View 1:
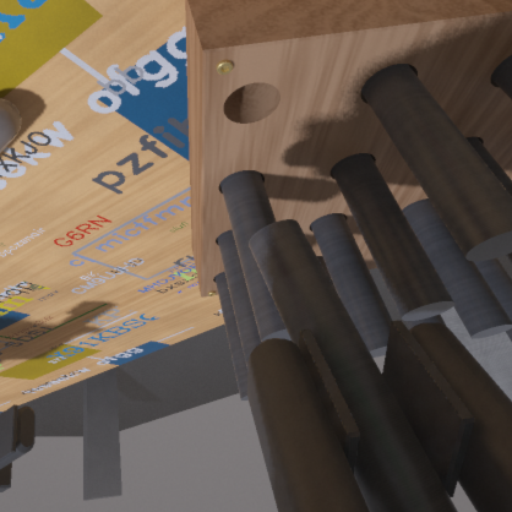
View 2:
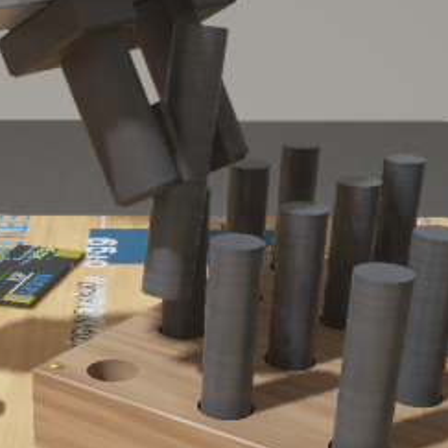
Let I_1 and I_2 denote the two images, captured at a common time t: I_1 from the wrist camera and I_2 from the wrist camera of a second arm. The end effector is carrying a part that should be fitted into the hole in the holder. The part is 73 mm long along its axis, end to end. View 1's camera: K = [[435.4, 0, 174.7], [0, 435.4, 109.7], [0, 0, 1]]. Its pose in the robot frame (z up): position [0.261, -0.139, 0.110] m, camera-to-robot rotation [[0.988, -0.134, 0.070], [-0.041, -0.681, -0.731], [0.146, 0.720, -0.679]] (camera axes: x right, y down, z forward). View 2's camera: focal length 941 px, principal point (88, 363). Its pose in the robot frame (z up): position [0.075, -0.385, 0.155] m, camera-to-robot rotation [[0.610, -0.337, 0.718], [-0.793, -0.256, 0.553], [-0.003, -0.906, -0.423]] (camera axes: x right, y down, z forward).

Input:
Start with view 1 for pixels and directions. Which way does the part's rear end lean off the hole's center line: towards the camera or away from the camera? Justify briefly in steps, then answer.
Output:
If it were straight, the part would be seen about 66° from end-on
It's seen about 69° from end-on
Its rear end leans 69 - 66 = 3° away from the camera, so its tip points towards the camera
So: away

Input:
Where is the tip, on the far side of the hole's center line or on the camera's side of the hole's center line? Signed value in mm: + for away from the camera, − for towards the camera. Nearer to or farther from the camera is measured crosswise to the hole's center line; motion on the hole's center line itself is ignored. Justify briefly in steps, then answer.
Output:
View 1: tip at (273, 234), hole at (251, 104)
View 2: tip at (165, 293), hole at (112, 370)
Let g be the gap along the axis, d the offset away from view 1's camera, and s the offset to the right in view 1
s ≈ -6.1 mm
In view 1 it looks 34.9 mm out along the axis: 0.76 g + 0.65 d + 0.02 s = 34.9
In view 2 it looks 15.2 mm across the axis (right is positive): 0.94 d + 0.33 s = 15.2
Solving: g = 30.4 mm, d = 18.3 mm
So: 18.3

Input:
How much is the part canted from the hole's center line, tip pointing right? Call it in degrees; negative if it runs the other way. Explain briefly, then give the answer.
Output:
Tip at (273, 234)
50 mm back along its center line: (387, 463)
If it were straight, that would be at (352, 474)
The difference has a component of 37.8 px right
At about 5.31 px/mm, that's 37.8 / 5.31 = 7.1 mm
Its rear end leans asin(7.1 / 50) = 8° that way, so its tip points left
So: -8
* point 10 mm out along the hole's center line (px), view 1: (261, 130)
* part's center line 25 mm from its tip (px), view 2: (177, 206)
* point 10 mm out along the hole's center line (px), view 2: (112, 341)
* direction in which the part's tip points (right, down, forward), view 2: [-0.10, 0.94, 0.32]
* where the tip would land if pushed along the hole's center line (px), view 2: (162, 387)
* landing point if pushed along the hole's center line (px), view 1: (244, 146)

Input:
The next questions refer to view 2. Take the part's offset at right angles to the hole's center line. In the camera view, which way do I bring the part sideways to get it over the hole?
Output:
To the left

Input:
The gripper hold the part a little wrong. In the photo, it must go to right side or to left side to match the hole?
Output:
Left side
